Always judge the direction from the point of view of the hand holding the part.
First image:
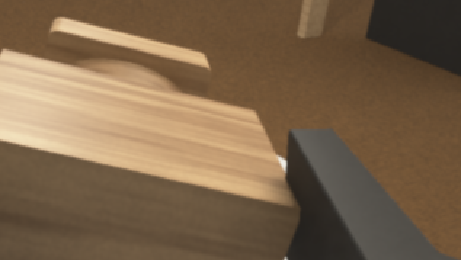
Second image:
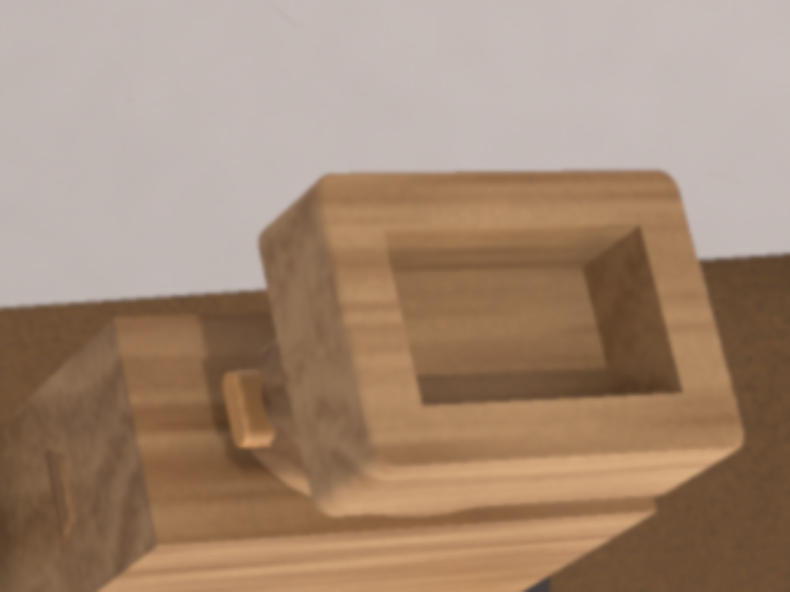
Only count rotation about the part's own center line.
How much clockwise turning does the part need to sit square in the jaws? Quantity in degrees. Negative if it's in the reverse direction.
-15.1
